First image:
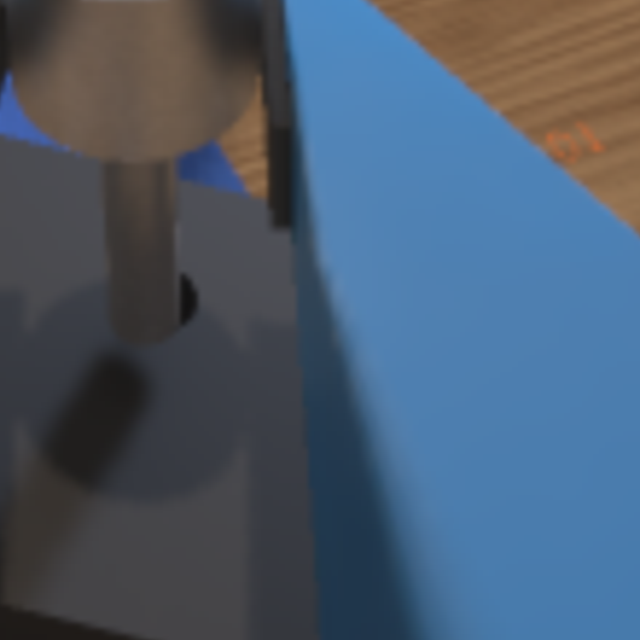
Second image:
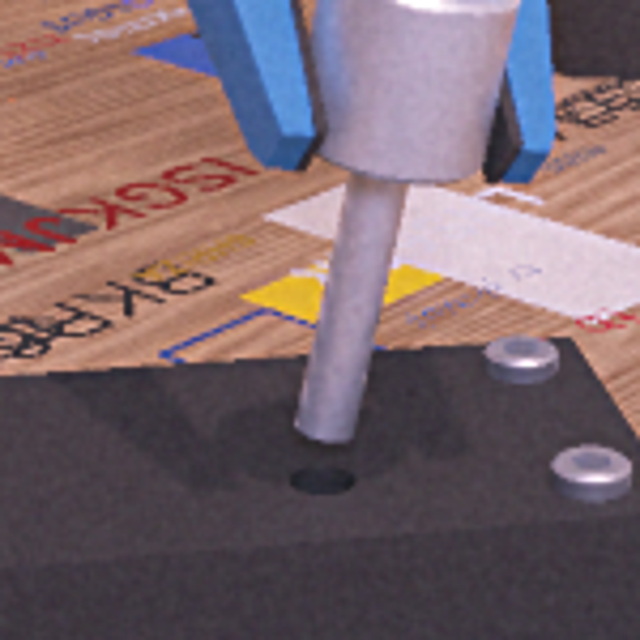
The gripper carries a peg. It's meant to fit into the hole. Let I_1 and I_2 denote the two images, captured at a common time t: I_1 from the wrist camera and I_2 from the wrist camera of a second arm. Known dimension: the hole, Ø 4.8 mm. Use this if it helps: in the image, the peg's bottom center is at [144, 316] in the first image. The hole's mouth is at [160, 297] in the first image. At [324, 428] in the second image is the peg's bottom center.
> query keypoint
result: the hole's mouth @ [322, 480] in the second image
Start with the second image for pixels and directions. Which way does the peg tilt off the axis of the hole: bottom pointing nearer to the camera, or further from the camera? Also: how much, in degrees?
0 deg
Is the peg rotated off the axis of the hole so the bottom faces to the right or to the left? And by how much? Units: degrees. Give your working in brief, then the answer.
Bottom at [324, 428]
30 mm back along its center line: [409, 37]
If it were straight, that would be at [329, 30]
The difference has a component of 80.7 px to the right
At about 14.52 px/mm, that's 80.7 / 14.52 = 5.6 mm
Its rear end leans asin(5.6 / 30) = 11° that way, so its bottom points to the left
So: left, 11 deg
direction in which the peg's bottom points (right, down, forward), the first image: [0.00, 0.75, 0.66]
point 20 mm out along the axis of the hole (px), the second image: [325, 217]
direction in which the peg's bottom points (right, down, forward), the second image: [-0.21, 0.93, 0.30]
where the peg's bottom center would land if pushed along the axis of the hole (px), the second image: [323, 459]
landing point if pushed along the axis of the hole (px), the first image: [138, 339]
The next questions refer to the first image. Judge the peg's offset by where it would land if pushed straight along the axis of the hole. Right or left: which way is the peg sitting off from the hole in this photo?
left
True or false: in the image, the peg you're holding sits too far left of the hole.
True
